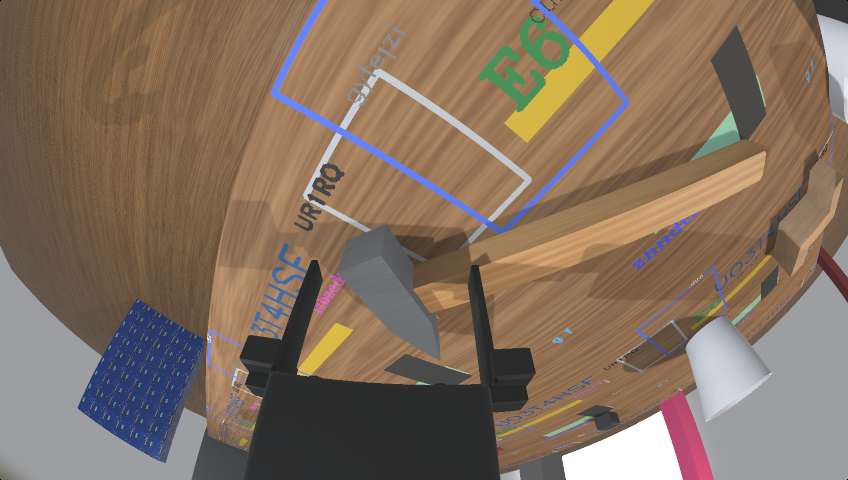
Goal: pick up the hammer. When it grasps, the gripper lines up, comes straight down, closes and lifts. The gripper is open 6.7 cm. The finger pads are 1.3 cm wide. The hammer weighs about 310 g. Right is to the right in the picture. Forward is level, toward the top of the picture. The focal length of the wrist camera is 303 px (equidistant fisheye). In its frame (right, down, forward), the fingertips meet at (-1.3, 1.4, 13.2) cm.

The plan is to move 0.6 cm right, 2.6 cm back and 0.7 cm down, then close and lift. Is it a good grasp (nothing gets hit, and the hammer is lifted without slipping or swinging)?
Yes

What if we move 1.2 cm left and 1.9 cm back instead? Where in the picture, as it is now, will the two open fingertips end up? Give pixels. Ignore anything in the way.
(307, 296) and (441, 302)

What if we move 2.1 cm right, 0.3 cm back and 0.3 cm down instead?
(366, 272) and (511, 275)

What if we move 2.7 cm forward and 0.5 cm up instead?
(303, 228) and (477, 233)
